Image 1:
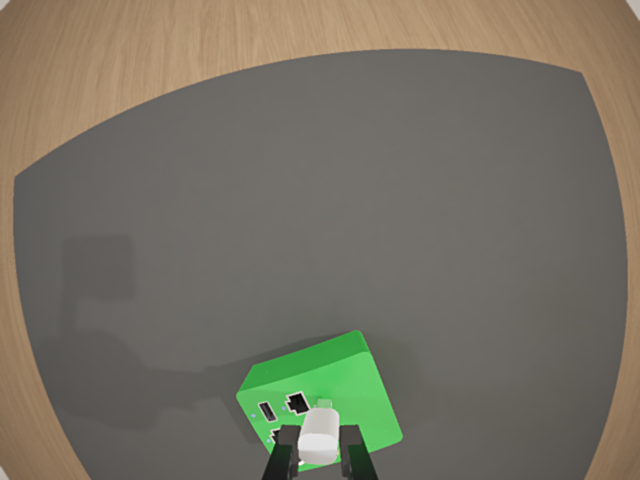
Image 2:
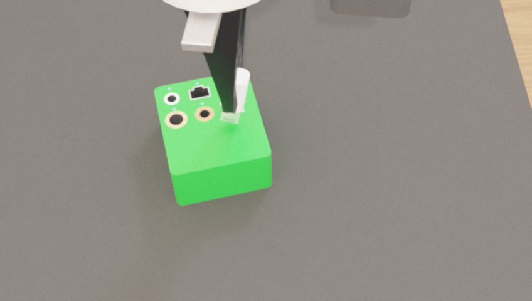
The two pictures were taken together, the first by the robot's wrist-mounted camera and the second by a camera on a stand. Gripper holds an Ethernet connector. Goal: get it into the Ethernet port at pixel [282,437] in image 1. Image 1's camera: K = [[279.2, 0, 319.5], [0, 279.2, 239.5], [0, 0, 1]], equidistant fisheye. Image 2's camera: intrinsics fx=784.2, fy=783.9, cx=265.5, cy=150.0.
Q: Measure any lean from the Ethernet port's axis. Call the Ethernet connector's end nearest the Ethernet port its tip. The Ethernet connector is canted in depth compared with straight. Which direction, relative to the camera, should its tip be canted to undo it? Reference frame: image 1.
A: Toward the camera
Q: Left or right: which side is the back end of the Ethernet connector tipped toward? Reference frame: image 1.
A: Left
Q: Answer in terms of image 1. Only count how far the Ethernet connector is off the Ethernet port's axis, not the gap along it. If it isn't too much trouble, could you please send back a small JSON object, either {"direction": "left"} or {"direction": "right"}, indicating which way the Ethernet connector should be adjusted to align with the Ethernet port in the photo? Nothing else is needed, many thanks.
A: {"direction": "left"}
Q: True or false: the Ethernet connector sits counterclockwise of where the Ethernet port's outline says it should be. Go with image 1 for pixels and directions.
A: False.
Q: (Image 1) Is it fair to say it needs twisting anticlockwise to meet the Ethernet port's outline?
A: Yes
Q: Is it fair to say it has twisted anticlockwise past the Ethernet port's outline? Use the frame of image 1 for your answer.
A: No
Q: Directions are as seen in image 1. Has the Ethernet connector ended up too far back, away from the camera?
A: No
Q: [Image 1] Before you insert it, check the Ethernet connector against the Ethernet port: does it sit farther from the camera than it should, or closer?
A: Closer
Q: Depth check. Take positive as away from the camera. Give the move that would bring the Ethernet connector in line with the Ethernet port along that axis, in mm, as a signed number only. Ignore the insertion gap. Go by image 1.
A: +27
